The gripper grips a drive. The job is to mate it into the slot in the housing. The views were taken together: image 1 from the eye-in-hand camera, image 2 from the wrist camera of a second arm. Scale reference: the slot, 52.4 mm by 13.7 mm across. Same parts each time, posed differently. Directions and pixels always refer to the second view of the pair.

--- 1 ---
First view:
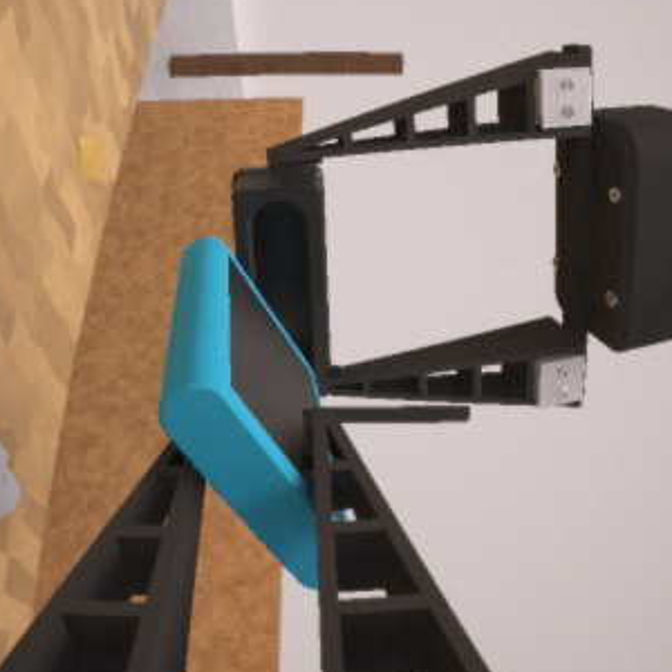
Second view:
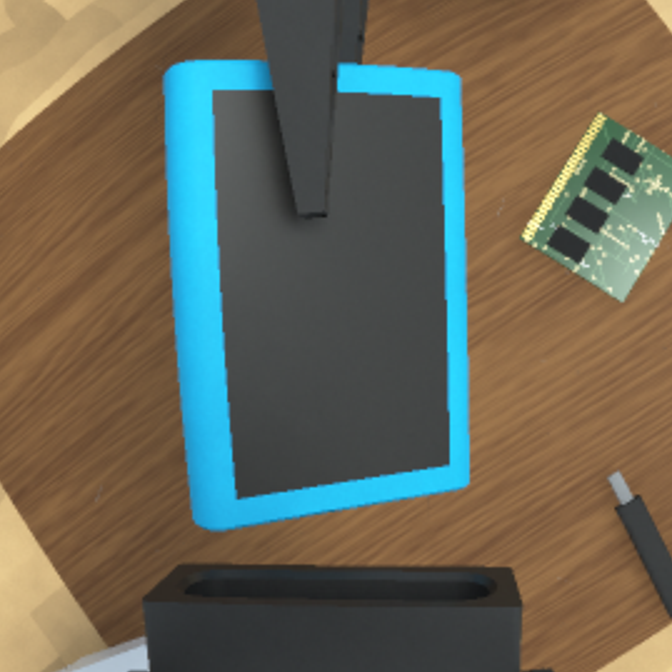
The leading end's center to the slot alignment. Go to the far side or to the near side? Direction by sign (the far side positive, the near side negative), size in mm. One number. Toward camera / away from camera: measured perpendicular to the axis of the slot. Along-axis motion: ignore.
-8

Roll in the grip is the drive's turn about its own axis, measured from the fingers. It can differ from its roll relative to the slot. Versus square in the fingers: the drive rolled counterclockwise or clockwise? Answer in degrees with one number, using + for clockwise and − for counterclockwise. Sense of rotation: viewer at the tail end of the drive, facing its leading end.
-28
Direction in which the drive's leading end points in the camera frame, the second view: [0.03, 0.95, 0.30]
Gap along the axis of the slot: 13 mm

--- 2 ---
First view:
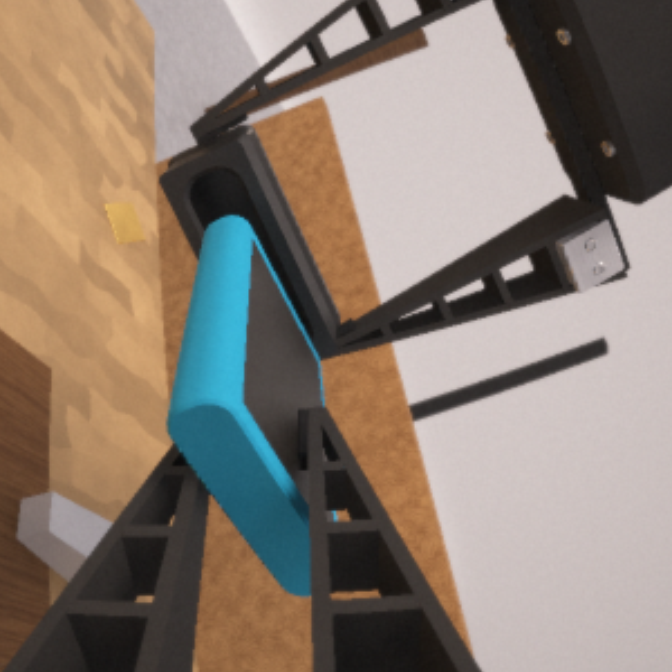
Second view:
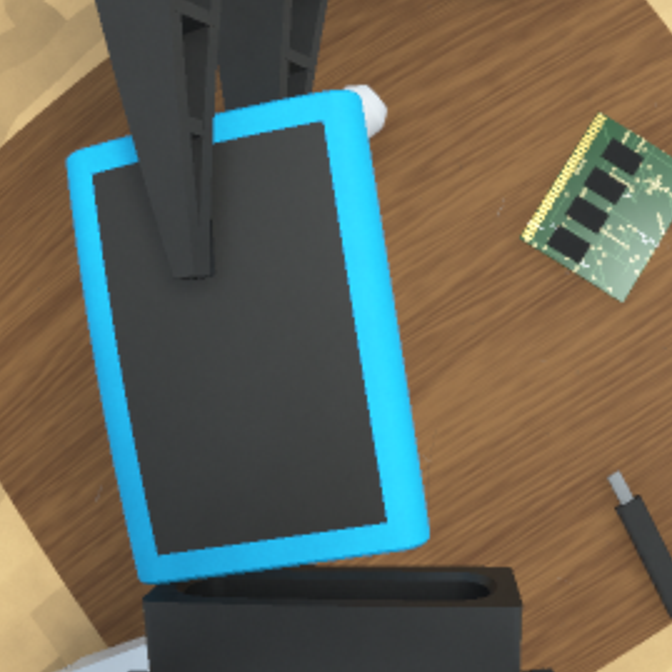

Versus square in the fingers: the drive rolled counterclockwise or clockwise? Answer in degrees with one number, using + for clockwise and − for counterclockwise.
-21
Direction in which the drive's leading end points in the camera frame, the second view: [0.15, 0.97, 0.20]
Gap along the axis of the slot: 4 mm

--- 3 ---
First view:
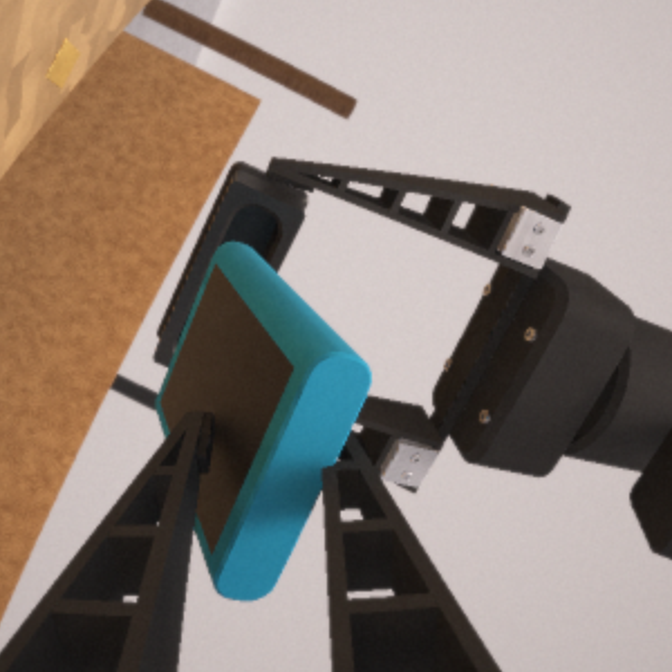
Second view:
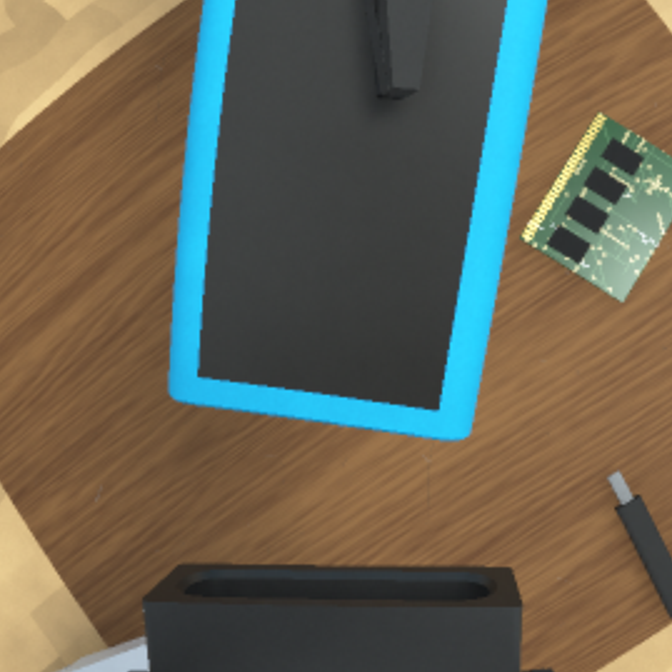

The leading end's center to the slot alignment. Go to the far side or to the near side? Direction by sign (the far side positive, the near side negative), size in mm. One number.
-3

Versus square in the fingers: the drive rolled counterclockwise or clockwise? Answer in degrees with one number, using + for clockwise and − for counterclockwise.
27
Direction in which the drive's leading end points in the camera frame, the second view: [-0.15, 0.89, 0.43]
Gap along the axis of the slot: 29 mm

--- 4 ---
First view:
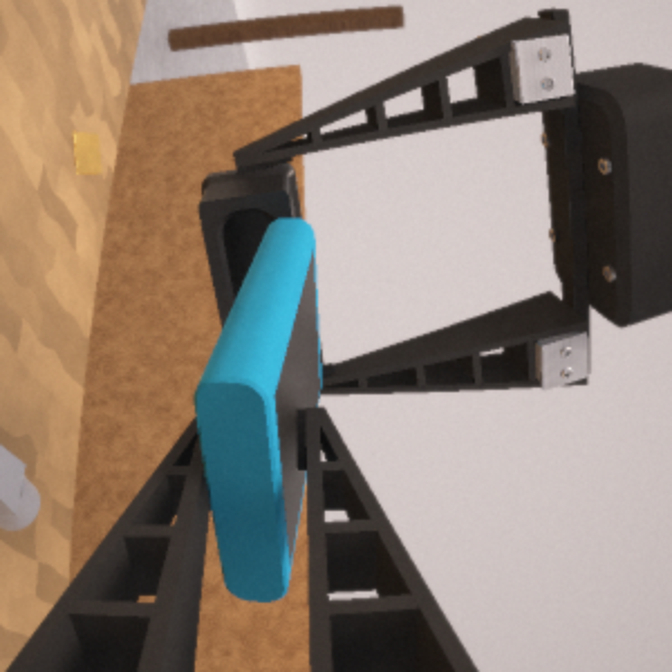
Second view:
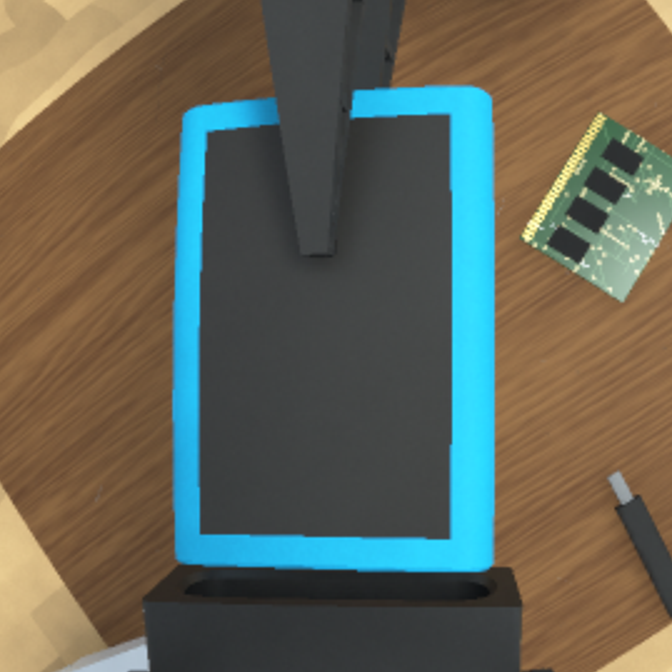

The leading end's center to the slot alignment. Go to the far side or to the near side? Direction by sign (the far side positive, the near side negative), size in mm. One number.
9

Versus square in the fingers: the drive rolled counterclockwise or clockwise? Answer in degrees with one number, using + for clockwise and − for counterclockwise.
0
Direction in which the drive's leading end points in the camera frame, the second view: [0.00, 1.00, 0.09]
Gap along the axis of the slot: 6 mm

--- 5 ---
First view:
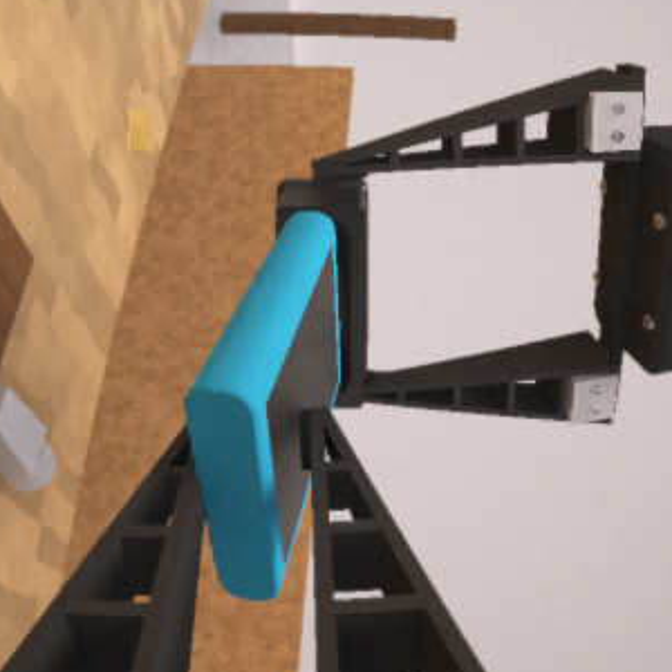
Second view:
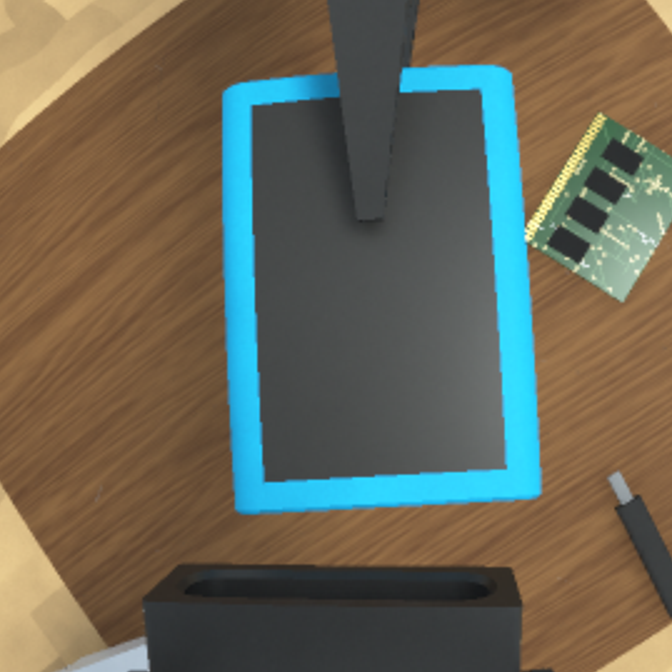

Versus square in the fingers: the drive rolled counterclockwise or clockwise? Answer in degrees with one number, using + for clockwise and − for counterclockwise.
0
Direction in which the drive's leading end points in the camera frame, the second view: [0.05, 1.00, 0.07]
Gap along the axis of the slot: 14 mm

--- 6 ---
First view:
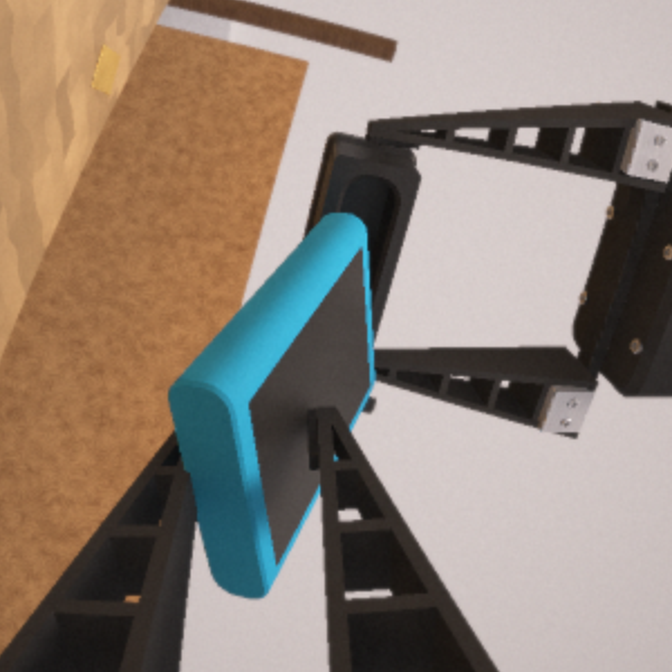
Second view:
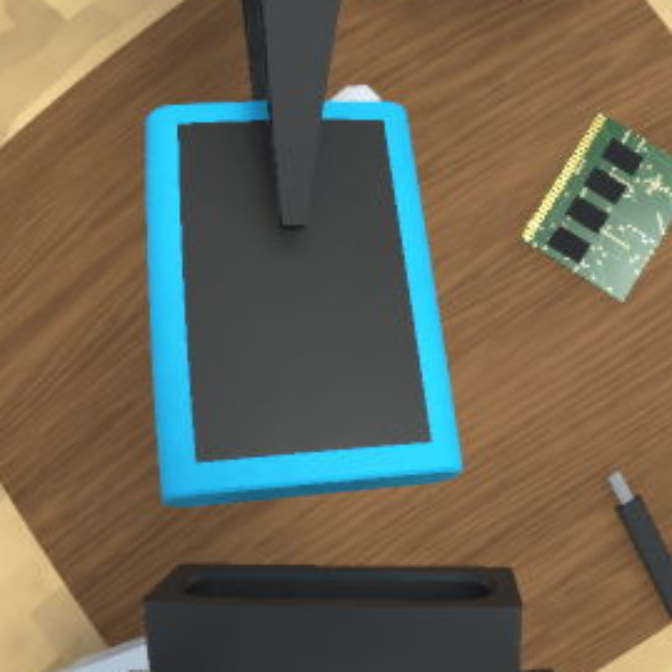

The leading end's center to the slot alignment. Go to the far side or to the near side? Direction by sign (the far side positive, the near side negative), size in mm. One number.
-1

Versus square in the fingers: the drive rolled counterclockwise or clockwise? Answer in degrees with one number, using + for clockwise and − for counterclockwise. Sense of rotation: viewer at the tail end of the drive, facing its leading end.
-3
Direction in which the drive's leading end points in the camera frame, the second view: [0.14, 0.98, -0.14]
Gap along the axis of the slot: 16 mm
